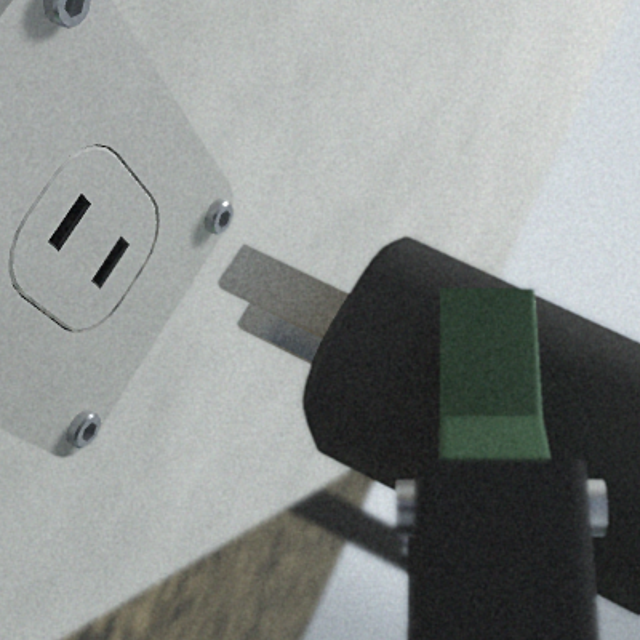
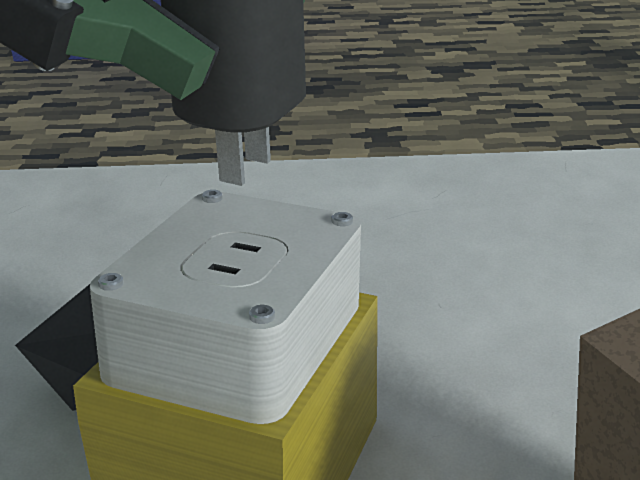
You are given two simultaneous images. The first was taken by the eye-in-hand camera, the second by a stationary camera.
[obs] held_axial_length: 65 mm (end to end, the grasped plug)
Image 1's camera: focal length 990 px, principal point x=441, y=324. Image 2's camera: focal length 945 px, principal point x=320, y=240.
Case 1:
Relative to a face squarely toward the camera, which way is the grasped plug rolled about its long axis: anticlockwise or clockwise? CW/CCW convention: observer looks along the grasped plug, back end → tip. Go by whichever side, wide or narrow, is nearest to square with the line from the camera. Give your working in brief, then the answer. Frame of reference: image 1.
Across its tip, its midline runs from x=226, y=306 to x=251, y=267
Square to the camera, that would run from x=228, y=308 to x=249, y=265
So it's rolled about 18° clockwise
So: Clockwise
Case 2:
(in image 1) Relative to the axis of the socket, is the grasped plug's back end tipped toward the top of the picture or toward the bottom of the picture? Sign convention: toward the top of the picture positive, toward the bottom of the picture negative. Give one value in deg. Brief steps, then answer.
Tip at x=239, y=286
50 mm back along its center line: x=587, y=456
If it were straight, that would be at x=589, y=448
The difference has a component of 6.9 px toward the bottom of the picture
At about 8.33 px/mm, that's 6.9 / 8.33 = 0.8 mm
Its back end leans asin(0.8 / 50) = 1° that way, so its tip points toward the top of the picture
So: -1
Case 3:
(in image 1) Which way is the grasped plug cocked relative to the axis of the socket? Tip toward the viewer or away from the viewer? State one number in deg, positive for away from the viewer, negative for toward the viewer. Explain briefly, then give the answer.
If it were straight, the grasped plug would be seen about 63° from end-on
It's seen about 68° from end-on
Its back end leans 68 - 63 = 5° away from the viewer, so its tip points toward the viewer
So: -5
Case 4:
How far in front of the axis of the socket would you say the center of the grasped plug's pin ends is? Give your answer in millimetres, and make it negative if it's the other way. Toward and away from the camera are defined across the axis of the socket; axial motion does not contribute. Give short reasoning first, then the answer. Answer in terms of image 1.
Image 1: tip at x=239, y=286, socket at x=91, y=243
Image 2: tip at x=245, y=172, socket at x=235, y=257
Let g be the gap along the axis, d the offset away from image 1's camera, and s the offset downward in image 1
s ≈ -3.1 mm
In image 1 it looks 18.8 mm out along the axis: 0.82 g + 0.57 d + 0.01 s = 18.8
In image 2 it looks 21.0 mm out along the axis: 0.88 g - 0.46 d + 0.12 s = 21.0
Solving: g = 23.7 mm, d = -1.1 mm
So: 1.1
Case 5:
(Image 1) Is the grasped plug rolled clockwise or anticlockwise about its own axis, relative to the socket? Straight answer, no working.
Clockwise
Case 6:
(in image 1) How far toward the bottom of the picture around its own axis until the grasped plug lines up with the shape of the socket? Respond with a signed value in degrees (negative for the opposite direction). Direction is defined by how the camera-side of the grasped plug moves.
5
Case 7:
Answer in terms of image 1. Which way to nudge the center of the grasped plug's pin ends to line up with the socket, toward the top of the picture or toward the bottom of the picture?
Down
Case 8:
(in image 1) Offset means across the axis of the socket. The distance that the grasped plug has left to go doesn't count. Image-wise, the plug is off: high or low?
High
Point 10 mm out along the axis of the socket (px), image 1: x=149, y=270
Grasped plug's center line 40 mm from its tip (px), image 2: x=234, y=12
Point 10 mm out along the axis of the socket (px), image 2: x=233, y=222
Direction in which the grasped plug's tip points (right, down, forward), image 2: [0.02, 0.85, 0.53]
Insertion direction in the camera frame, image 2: [-0.01, 0.89, 0.46]
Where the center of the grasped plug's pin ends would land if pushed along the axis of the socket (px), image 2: x=248, y=257
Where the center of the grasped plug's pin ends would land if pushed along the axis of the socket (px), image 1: x=97, y=221
